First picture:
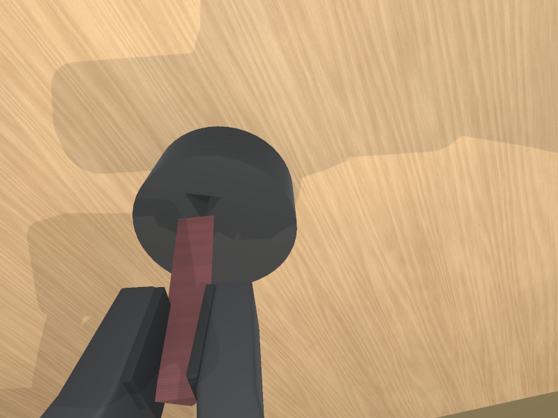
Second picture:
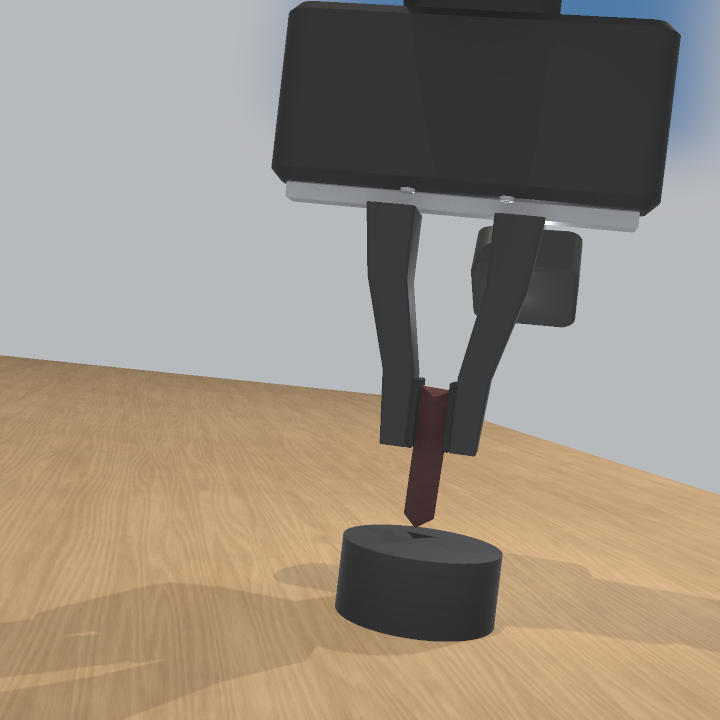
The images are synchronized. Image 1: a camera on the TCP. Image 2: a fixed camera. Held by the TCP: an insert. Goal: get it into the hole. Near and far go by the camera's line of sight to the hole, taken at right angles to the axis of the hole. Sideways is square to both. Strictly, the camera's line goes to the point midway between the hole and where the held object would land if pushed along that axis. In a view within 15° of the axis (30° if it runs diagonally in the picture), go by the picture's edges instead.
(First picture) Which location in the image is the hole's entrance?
(203, 204)
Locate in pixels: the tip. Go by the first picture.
(198, 223)
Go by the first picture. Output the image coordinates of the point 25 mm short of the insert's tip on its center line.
(192, 296)
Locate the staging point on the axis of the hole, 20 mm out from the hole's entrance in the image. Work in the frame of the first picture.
(190, 242)
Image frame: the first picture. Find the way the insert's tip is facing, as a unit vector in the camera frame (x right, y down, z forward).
[-0.09, -0.78, 0.62]
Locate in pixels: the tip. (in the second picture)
(417, 520)
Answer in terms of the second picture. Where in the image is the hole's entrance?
(419, 535)
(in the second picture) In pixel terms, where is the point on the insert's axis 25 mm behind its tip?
(426, 457)
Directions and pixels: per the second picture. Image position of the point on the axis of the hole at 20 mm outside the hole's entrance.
(425, 481)
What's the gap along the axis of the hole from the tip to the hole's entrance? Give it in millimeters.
6 mm
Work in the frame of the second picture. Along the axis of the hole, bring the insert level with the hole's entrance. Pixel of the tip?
(415, 537)
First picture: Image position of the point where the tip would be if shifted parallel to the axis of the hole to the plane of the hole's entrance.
(202, 212)
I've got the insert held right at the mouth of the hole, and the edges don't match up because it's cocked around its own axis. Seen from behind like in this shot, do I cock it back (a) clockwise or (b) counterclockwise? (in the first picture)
a
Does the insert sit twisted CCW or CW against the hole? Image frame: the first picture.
It sits twisted 11° CCW.
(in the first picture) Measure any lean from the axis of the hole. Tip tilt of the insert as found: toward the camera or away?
As found, the tip is tilted 15° toward the camera.
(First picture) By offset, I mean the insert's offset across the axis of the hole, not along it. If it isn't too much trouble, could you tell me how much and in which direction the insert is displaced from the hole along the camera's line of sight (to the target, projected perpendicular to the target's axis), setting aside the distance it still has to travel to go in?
3 mm away from the camera
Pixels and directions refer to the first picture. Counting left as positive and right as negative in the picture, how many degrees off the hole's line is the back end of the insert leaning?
-10°
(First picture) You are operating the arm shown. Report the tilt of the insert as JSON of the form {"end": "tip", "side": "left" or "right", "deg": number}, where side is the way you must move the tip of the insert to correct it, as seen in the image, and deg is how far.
{"end": "tip", "side": "right", "deg": 10}
